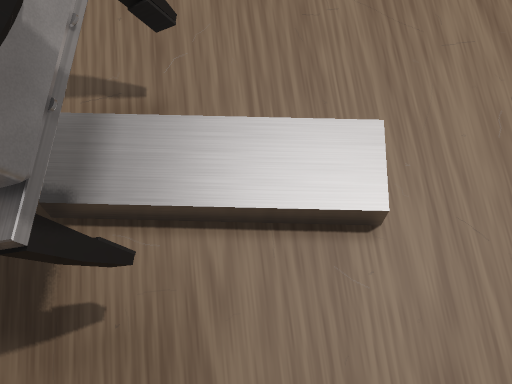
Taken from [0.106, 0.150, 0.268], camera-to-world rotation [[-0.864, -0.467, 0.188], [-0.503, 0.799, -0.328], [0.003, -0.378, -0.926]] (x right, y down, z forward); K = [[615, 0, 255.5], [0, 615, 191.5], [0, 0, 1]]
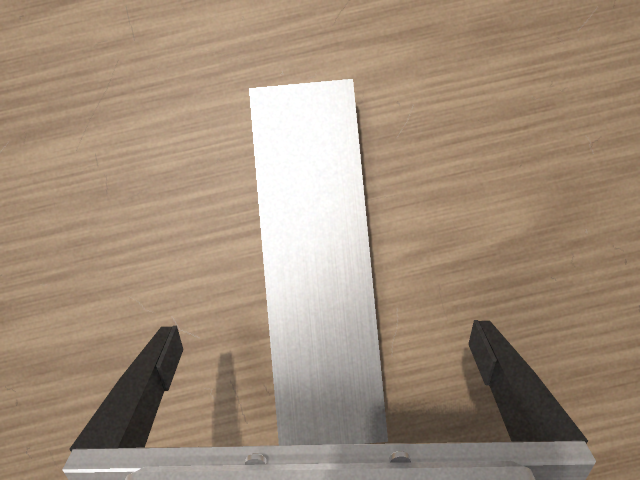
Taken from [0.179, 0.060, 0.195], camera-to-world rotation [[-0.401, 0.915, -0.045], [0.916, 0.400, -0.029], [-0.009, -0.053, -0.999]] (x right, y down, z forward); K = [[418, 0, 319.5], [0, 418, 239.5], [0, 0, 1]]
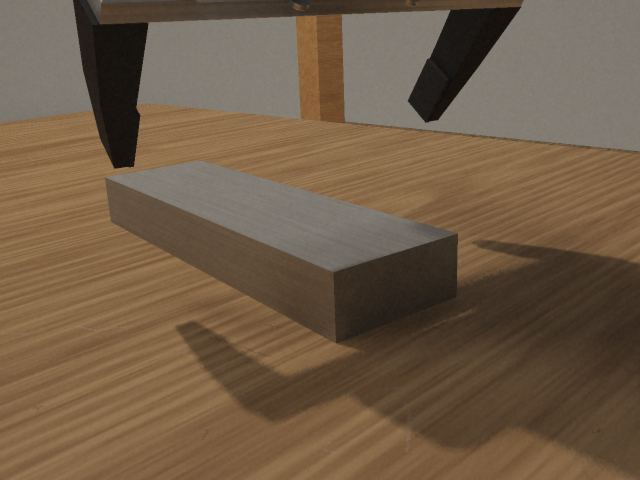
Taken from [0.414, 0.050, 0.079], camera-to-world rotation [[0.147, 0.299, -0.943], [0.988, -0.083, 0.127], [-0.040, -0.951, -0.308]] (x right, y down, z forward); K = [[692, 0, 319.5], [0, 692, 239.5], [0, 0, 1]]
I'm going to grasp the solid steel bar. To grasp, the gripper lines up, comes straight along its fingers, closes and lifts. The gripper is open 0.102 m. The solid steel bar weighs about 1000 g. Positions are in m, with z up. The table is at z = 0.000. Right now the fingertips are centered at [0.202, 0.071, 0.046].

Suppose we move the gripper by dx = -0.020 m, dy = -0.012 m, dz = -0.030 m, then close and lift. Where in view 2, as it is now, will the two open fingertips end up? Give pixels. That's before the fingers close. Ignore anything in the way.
[198, 270] and [437, 265]

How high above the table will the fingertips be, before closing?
0.016 m

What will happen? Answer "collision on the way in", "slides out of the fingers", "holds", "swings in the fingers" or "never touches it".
holds

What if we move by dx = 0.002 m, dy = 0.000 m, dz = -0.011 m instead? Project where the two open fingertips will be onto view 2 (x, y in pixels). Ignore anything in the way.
[188, 337] and [457, 332]

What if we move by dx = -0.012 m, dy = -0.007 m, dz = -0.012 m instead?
[187, 294] and [453, 288]

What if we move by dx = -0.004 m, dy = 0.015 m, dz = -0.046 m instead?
[247, 323] and [469, 319]

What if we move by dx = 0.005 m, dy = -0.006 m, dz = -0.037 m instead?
[193, 328] and [425, 323]
